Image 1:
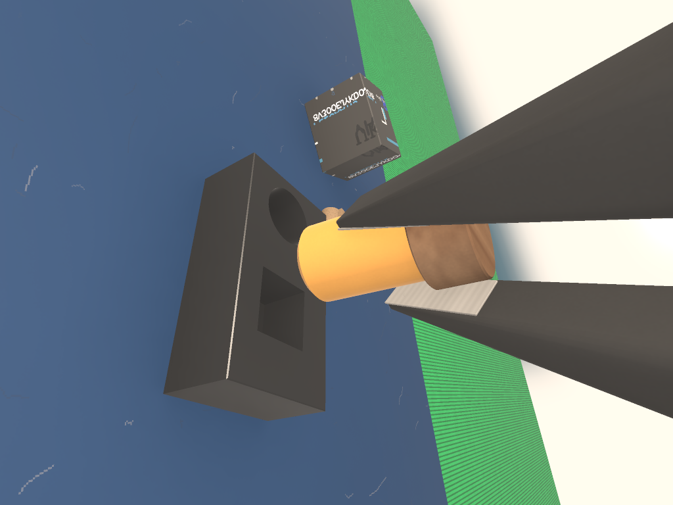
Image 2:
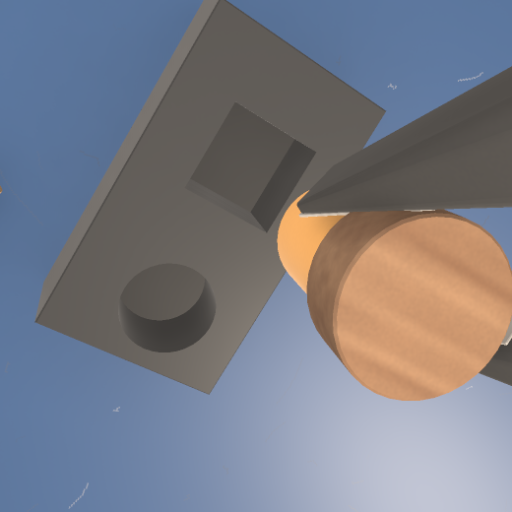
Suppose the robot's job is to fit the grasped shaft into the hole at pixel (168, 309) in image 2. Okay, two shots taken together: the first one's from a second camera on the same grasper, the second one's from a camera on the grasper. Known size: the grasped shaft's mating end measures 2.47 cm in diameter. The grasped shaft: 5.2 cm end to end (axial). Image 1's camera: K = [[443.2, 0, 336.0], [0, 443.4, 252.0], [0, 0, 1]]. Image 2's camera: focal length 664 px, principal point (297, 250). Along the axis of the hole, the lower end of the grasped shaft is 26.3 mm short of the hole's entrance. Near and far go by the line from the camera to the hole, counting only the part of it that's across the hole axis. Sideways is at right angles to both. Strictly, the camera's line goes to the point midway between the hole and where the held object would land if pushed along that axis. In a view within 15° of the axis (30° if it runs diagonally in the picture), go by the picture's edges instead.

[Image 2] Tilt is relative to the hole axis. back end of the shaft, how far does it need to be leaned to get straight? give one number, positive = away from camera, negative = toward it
+4°
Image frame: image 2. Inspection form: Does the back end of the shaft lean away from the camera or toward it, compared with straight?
The back end leans 4° toward the camera.
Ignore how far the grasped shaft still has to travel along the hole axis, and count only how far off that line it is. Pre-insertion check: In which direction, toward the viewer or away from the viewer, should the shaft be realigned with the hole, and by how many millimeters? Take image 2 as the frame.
Away from the viewer, 7.7 mm
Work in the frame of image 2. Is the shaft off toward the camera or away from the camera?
toward the camera
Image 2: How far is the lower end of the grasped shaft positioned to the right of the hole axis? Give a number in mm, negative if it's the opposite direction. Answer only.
42.6
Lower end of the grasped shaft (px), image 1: (316, 264)
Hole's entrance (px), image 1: (288, 216)
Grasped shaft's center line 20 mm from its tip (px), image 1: (372, 249)
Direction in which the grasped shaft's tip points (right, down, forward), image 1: [-0.86, 0.23, 0.46]
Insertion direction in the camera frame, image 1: [-0.83, 0.30, 0.46]
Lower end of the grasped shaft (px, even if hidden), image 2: (327, 236)
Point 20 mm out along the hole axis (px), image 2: (175, 342)
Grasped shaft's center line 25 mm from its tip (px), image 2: (367, 265)
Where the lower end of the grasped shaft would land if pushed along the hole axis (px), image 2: (296, 207)
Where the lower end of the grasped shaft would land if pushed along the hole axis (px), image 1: (254, 286)
